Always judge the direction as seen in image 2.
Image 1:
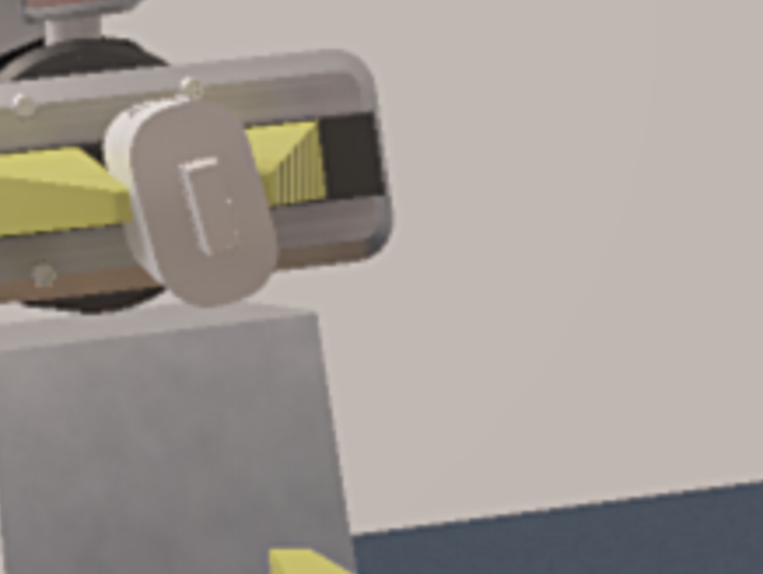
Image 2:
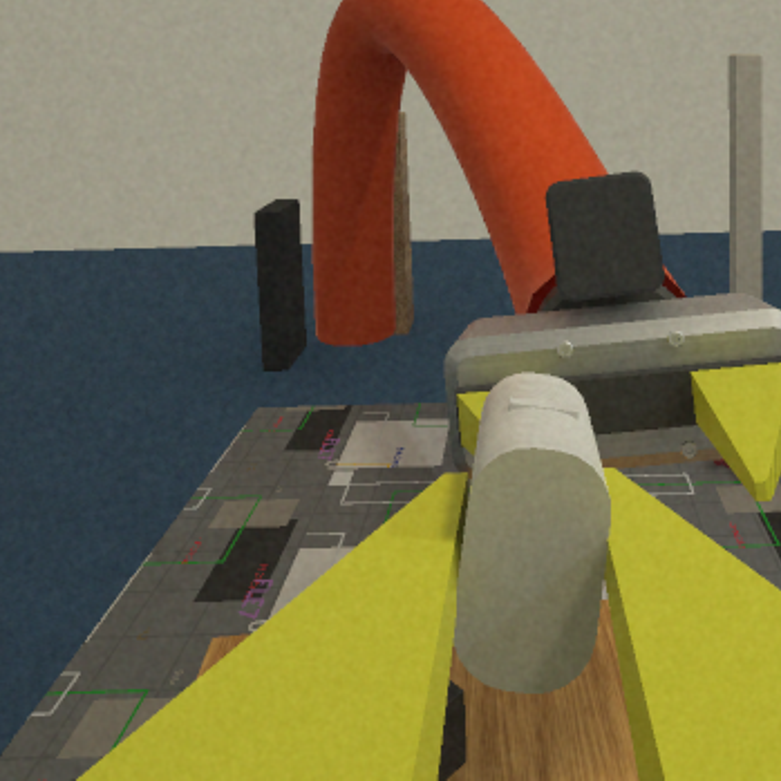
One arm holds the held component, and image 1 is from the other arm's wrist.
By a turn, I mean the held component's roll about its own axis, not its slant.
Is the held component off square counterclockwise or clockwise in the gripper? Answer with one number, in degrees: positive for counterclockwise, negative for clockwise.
-9.1
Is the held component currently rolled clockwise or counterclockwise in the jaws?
clockwise
